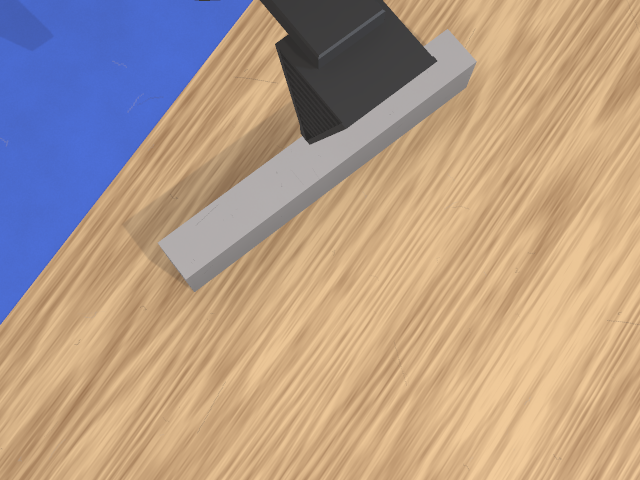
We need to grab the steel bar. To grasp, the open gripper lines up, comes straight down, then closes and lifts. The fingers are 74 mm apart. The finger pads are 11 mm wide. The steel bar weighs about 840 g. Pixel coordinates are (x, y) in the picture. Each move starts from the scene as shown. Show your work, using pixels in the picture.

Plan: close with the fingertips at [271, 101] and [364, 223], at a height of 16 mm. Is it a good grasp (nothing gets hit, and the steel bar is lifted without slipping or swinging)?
Way in: clear.
The fingers overlap it by 14 mm from their tips.
Width at the pads: 21 mm
Once gripped, the pads press on it head-on.
Weight: about 840 g
Center of mass: [321, 160], 2 mm horizontally from the middle of where it's gripped
The pads can hold that.
Answer: Yes

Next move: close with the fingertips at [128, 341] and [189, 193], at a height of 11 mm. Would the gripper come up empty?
Way in: clear.
The fingers overlap it by 20 mm from their tips.
They only catch its edge, so the first finger pushes it aside.
Answer: Yes.

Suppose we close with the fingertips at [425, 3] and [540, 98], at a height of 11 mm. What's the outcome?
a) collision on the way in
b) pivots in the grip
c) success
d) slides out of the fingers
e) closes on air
Way in: clear.
Between the pads: nothing. They close 7 mm to the side of it.
Answer: e

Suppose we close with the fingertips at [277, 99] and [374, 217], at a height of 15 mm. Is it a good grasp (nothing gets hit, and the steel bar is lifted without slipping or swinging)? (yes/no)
Way in: clear.
The fingers overlap it by 15 mm from their tips.
Width at the pads: 20 mm
Once gripped, the pads press on it head-on.
Weight: about 840 g
Center of mass: [321, 160], 3 mm horizontally from the middle of where it's gripped
The pads can hold that.
Answer: yes

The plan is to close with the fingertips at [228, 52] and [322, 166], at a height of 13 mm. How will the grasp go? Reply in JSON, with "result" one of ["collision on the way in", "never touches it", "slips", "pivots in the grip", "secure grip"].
Way in: a finger hits the steel bar at [314, 161].
Answer: {"result": "collision on the way in"}
